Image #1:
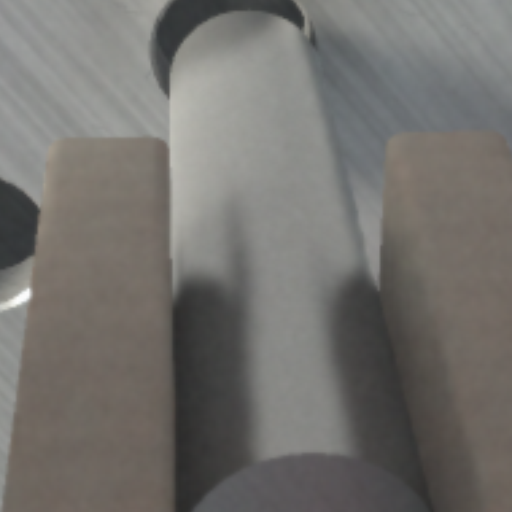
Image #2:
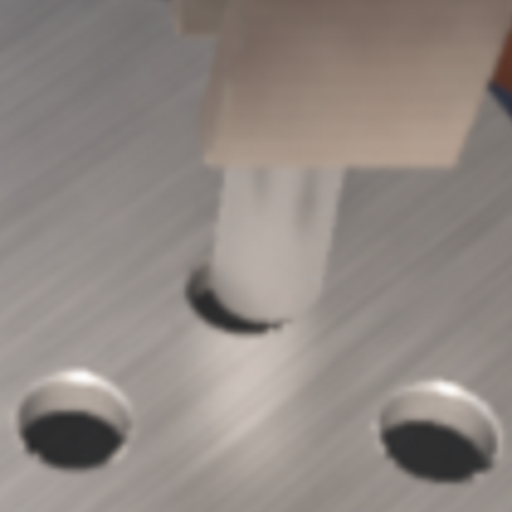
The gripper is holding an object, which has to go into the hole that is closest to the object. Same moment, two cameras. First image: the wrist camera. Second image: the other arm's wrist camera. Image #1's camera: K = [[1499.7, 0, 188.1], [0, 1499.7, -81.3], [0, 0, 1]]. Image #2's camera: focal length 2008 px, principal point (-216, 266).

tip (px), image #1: (246, 81)
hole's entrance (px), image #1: (233, 49)
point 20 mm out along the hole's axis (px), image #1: (245, 156)
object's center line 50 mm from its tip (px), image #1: (295, 459)
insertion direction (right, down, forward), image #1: [-0.02, -0.30, 0.95]
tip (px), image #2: (265, 281)
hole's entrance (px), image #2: (243, 291)
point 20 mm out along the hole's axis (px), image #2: (261, 180)
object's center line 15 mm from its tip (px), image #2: (279, 199)
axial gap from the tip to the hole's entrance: 0.3 mm
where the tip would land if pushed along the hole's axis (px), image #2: (265, 283)
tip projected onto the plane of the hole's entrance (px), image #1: (245, 80)
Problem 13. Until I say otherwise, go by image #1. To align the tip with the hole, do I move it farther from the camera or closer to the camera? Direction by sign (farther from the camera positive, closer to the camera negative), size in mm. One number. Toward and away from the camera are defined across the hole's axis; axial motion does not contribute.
-2.9
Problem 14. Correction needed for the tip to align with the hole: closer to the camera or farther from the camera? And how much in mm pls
closer, 2.9 mm
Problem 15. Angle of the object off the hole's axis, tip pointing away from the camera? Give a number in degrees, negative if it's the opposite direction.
0
